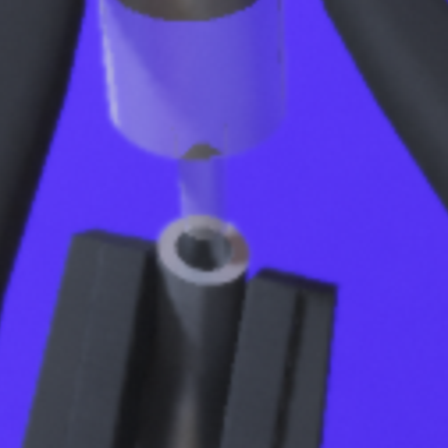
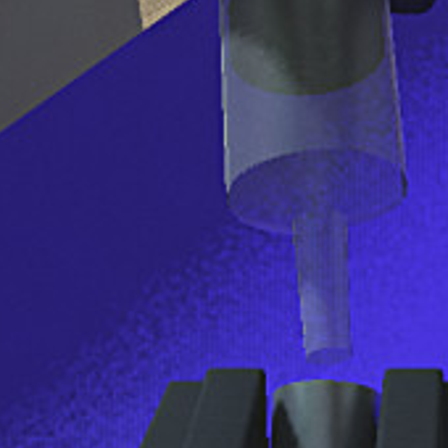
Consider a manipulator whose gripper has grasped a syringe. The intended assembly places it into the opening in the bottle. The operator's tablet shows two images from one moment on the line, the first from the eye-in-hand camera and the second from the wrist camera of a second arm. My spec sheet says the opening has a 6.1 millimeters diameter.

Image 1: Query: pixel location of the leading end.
[205, 226]

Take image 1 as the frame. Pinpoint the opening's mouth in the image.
[203, 249]

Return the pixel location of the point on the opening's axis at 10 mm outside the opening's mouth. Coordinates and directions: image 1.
[208, 184]

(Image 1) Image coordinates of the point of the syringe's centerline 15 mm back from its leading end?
[198, 115]

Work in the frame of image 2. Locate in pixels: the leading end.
[329, 356]

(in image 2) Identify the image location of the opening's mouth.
[327, 396]

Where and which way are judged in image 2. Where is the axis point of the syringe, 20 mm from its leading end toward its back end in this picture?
[315, 161]

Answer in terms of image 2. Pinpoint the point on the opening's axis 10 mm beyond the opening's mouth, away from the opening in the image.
[331, 289]

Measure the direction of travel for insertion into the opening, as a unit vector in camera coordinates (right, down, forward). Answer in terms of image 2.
[0.00, 0.85, -0.52]

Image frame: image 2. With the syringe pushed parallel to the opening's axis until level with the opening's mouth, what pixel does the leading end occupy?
[327, 396]

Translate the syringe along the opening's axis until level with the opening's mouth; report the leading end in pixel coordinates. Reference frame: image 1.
[203, 249]

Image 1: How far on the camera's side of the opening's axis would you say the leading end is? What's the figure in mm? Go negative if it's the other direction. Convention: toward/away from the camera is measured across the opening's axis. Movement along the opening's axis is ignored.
0.1

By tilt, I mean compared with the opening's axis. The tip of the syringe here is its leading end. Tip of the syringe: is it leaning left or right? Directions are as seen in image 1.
Right.

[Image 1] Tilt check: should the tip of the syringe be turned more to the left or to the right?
left

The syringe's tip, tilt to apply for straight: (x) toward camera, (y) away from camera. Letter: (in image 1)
y

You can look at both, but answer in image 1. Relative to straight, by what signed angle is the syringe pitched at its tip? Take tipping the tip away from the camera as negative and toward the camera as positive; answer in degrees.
+5°
